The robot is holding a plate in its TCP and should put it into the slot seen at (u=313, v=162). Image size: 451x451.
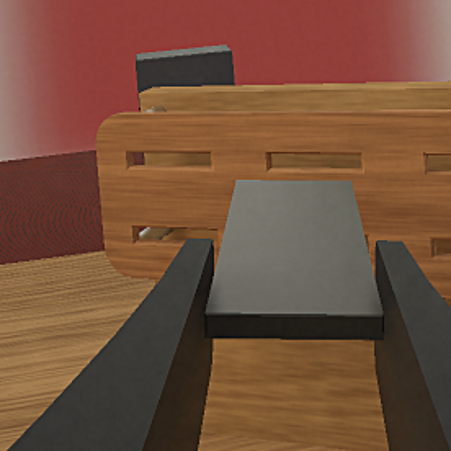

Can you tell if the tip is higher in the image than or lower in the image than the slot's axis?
higher

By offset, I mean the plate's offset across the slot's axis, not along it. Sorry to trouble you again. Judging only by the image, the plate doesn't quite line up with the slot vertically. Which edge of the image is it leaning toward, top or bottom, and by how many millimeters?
Top, 5.2 mm

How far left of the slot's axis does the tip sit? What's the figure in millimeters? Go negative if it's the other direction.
-7.0

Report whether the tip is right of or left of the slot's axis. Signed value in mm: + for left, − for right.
-7.0

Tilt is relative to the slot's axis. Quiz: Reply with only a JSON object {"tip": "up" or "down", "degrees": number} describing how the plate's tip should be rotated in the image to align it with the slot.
{"tip": "up", "degrees": 2}

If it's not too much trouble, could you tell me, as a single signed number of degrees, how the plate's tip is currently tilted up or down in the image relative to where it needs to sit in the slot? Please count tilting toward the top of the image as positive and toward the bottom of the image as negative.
-2°

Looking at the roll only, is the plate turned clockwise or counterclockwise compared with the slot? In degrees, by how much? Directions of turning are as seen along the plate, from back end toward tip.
clockwise, 5 degrees

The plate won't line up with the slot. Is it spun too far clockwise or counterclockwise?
It's spun 5° too far clockwise.

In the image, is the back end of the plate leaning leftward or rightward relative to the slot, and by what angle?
Rightward, 19°

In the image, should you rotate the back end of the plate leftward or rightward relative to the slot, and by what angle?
Leftward, 19°
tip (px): (293, 188)
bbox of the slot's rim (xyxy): [267, 154, 361, 171]
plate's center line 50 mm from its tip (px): (294, 290)
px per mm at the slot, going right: 4.1
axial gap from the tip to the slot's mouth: 34.4 mm
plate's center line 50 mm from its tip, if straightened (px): (177, 295)
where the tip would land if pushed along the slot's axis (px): (342, 143)
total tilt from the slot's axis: 19 degrees
